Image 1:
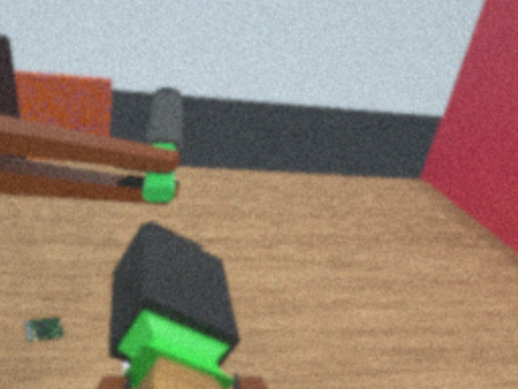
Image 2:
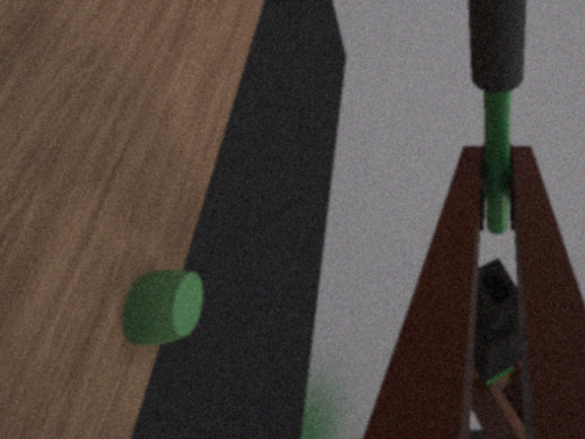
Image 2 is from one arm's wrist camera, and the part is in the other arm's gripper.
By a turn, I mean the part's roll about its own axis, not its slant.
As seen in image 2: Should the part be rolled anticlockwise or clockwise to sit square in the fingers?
clockwise
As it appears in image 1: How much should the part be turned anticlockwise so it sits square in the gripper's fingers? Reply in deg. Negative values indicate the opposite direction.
30
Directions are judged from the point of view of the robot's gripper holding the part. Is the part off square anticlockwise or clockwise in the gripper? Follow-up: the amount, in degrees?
clockwise, 30°
